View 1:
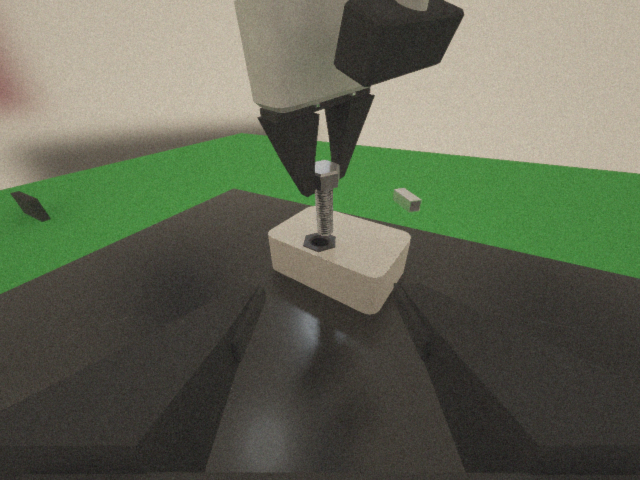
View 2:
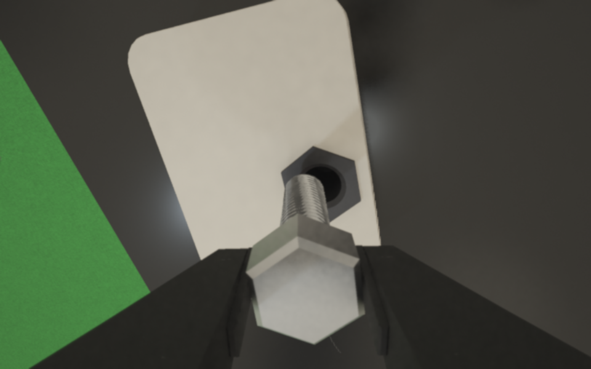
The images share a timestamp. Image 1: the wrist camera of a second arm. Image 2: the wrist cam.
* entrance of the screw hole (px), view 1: (319, 240)
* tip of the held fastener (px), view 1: (325, 231)
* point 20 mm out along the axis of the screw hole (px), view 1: (319, 222)
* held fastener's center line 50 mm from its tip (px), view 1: (323, 185)
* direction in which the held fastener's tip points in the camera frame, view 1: [0.04, 0.74, 0.67]
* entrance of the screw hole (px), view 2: (320, 187)
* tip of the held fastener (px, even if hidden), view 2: (303, 192)
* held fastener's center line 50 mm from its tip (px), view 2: (305, 257)
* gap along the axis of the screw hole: 8.9 mm
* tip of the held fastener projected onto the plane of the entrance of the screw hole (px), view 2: (306, 183)
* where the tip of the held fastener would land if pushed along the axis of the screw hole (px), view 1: (325, 238)
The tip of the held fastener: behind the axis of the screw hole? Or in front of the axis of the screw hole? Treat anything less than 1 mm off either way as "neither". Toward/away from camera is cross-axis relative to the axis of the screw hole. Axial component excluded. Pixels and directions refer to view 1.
behind
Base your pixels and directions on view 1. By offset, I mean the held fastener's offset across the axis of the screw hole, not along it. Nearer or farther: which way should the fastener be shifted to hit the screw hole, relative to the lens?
Nearer
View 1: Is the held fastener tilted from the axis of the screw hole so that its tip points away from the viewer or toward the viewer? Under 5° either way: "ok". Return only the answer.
away
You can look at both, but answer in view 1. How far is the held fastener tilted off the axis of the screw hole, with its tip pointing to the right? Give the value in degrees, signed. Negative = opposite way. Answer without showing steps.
+2
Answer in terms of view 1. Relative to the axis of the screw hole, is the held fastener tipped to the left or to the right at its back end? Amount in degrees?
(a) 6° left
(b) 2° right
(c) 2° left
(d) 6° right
c
